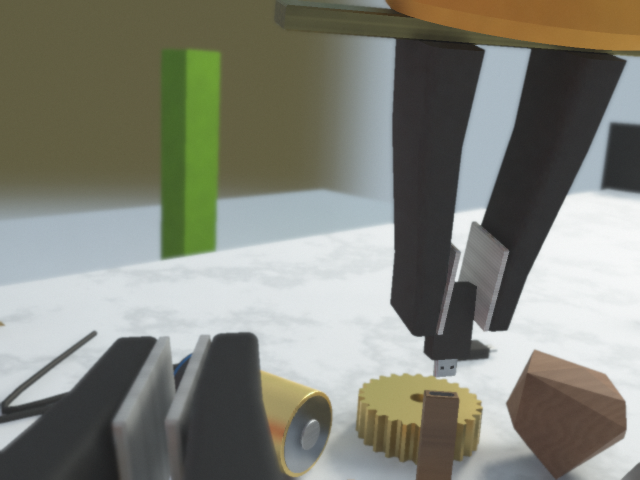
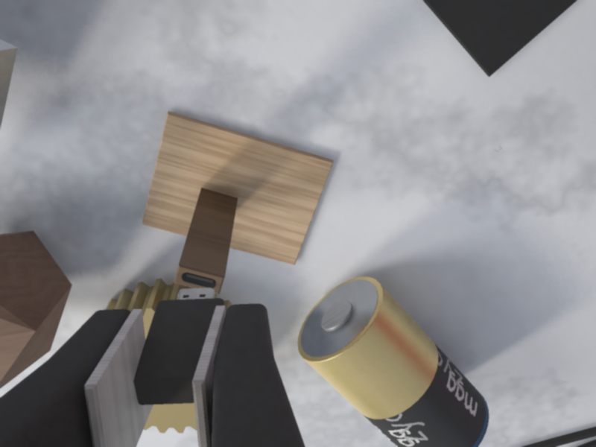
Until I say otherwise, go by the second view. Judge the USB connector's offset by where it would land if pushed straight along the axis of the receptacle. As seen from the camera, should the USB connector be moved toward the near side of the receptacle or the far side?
far

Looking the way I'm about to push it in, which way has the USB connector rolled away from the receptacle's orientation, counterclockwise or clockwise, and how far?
Counterclockwise, 20°.

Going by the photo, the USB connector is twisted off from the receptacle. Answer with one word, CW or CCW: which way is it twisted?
CCW

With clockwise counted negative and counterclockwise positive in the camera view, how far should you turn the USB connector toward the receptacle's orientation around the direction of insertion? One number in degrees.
-20°
